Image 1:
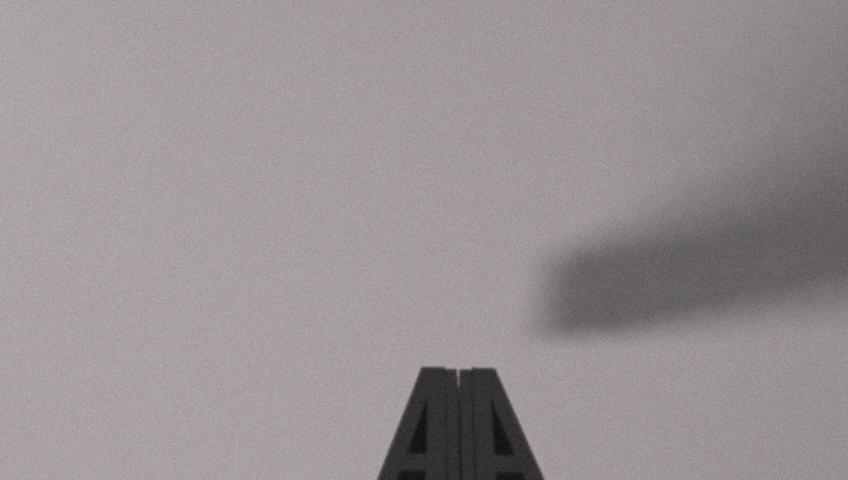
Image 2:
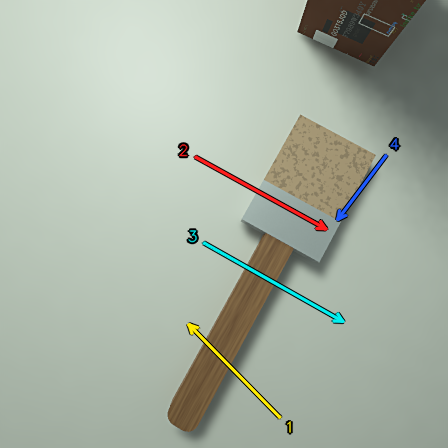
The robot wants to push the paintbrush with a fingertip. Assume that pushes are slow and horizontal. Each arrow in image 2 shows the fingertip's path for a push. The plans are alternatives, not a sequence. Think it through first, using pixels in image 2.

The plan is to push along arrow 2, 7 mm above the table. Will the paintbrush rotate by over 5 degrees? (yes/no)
Center of mass: (277, 243)
Path: (195, 157) to (325, 228)
Looking along the push, its line passes 21 mm left of the center of mass.
Pushing on the left turns it clockwise.
Answer: yes

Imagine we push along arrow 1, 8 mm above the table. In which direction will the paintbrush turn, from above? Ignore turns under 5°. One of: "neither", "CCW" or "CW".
Center of mass: (277, 243)
Path: (279, 417) to (189, 324)
Looking along the push, its line passes 68 mm left of the center of mass.
Pushing on the left turns it clockwise.
Answer: CW
